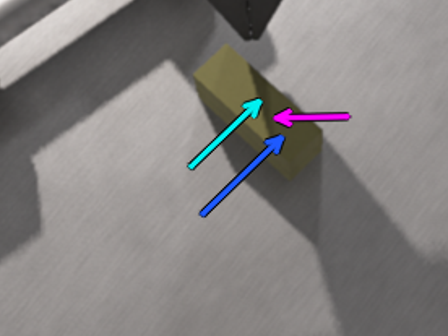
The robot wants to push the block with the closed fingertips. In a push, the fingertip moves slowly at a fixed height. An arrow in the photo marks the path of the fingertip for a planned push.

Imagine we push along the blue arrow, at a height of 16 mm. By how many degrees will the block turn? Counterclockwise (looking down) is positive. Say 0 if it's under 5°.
27
